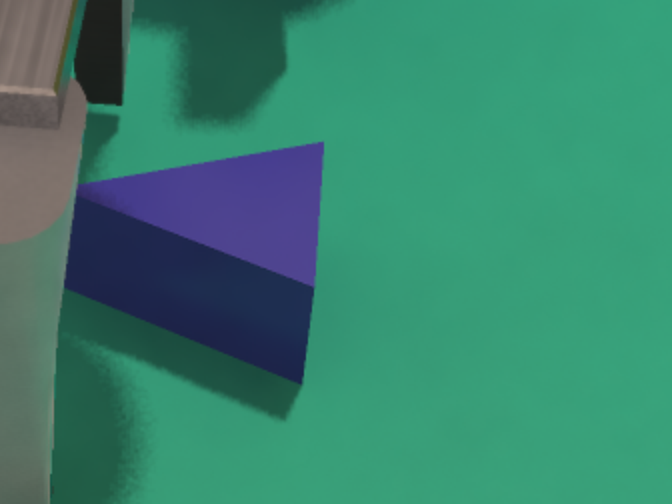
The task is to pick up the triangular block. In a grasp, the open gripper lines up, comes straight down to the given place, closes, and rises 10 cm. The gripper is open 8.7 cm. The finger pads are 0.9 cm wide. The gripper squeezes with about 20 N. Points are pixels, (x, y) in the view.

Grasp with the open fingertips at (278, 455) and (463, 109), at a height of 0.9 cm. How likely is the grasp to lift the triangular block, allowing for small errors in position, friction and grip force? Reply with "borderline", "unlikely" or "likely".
borderline
